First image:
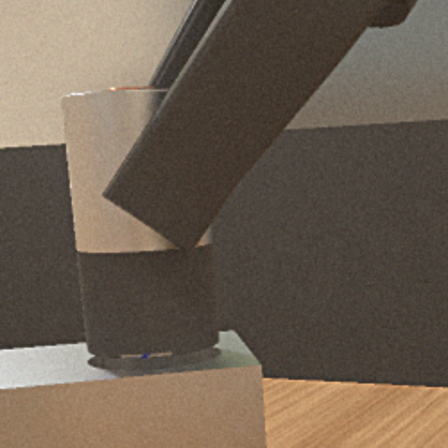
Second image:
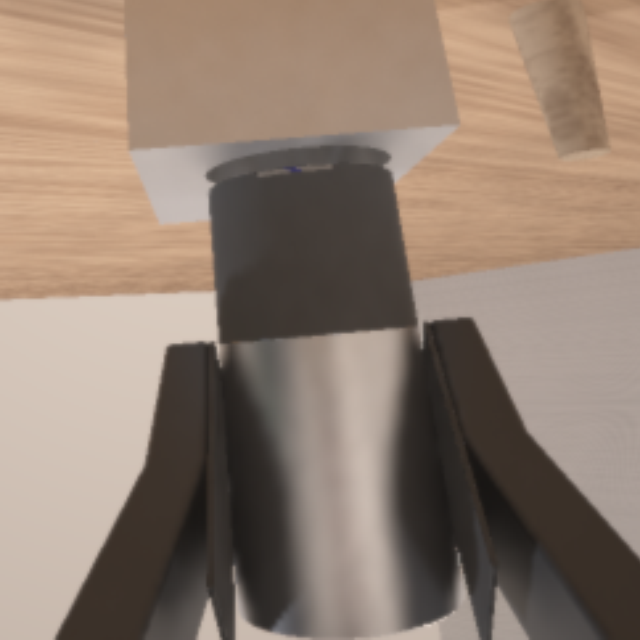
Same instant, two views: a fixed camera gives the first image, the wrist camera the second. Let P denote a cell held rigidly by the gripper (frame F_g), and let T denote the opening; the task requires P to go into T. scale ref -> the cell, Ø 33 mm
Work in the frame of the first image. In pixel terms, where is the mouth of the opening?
[155, 356]

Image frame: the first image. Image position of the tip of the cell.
[154, 346]

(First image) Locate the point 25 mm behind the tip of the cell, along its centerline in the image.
[145, 246]

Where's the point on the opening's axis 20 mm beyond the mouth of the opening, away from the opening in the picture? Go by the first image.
[148, 277]

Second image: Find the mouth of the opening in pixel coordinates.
[297, 168]

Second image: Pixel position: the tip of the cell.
[299, 183]

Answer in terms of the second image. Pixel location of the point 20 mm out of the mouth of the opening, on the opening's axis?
[311, 286]

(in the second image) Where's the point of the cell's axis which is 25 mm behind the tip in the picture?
[317, 334]

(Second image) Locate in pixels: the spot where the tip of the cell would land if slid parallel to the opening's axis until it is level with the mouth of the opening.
[297, 168]

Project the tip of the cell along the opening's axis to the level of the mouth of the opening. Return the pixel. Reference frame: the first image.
[155, 356]
